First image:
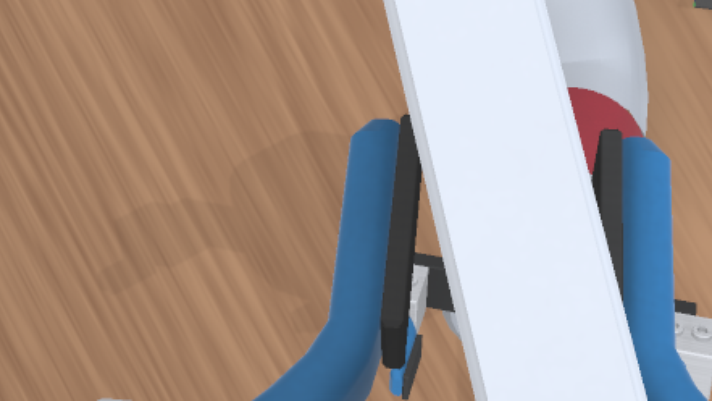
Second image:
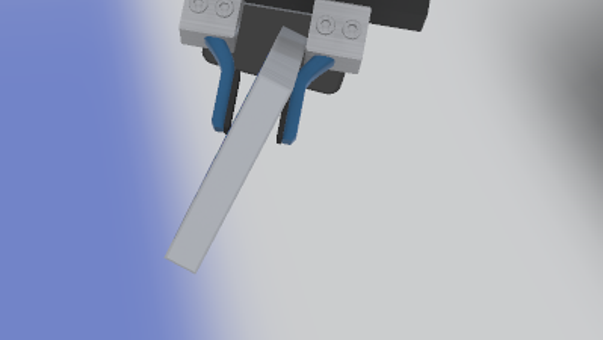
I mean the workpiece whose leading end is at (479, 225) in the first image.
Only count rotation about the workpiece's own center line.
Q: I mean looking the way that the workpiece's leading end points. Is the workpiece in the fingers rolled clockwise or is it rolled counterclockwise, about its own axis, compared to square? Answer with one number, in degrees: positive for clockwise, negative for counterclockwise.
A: -17
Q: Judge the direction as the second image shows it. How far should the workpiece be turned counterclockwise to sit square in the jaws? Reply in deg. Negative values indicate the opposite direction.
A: 17
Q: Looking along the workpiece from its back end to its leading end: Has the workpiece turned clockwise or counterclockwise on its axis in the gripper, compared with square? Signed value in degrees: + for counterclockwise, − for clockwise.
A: 17
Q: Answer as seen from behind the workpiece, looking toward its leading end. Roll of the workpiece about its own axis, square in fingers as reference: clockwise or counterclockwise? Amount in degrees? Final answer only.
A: 17 degrees counterclockwise
